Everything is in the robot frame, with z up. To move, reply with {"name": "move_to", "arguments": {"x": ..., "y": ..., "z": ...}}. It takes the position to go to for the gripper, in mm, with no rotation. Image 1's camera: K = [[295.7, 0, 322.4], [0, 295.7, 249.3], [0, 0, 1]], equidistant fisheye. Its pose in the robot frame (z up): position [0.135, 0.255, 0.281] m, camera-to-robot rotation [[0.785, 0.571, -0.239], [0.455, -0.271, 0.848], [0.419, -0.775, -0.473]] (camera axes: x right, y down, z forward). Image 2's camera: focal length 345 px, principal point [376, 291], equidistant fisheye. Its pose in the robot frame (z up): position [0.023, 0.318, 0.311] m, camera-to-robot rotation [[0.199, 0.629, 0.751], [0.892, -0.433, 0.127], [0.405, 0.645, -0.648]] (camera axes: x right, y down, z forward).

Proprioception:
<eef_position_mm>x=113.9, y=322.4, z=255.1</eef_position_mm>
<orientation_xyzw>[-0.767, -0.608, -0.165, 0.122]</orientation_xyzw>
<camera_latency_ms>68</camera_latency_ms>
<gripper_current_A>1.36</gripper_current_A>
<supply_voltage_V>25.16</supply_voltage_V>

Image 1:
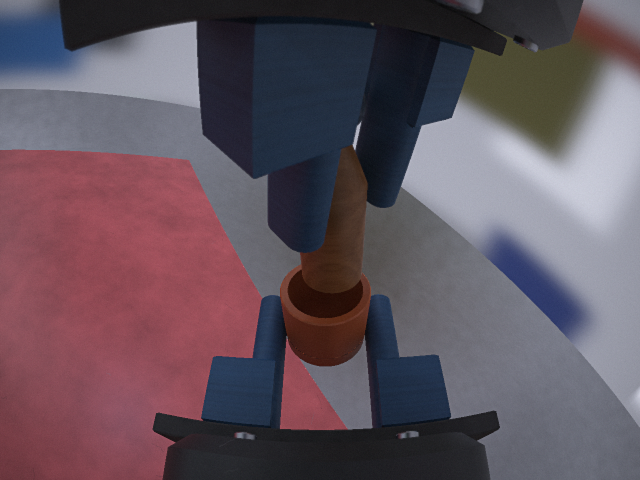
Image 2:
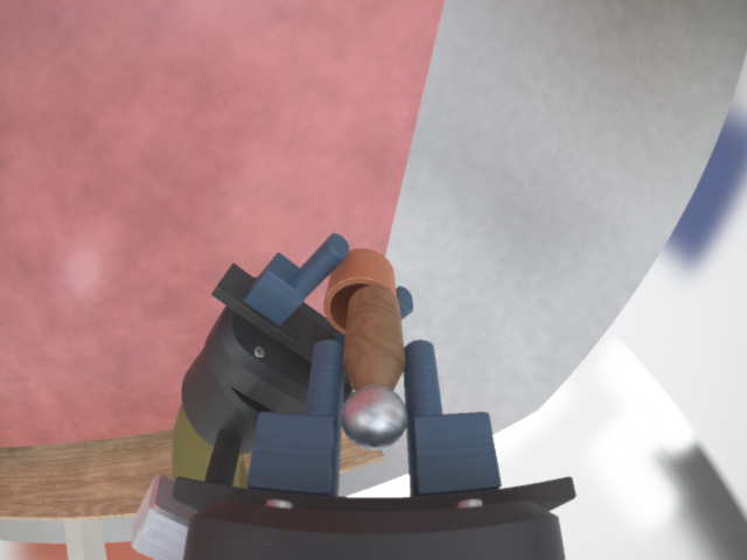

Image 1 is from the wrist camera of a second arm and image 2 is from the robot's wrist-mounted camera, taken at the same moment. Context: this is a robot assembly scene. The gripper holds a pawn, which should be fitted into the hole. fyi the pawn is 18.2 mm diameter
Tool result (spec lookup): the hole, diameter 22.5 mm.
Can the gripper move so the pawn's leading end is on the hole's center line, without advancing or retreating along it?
{"name": "move_to", "arguments": {"x": 115.1, "y": 317.3, "z": 253.6}}
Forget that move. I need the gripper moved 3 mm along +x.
{"name": "move_to", "arguments": {"x": 116.9, "y": 322.4, "z": 255.1}}
